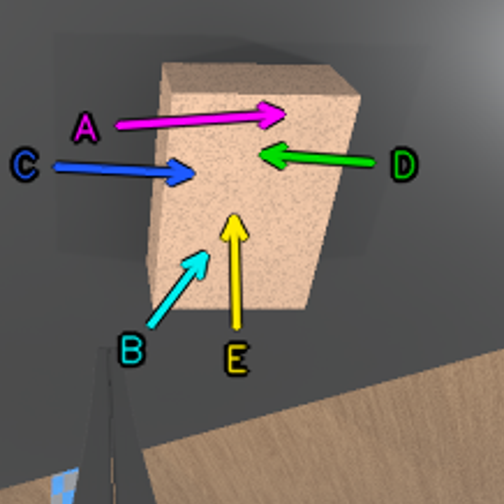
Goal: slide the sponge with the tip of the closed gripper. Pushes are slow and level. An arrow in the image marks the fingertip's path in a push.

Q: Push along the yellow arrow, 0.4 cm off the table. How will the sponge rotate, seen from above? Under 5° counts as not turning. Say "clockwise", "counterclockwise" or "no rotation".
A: no rotation
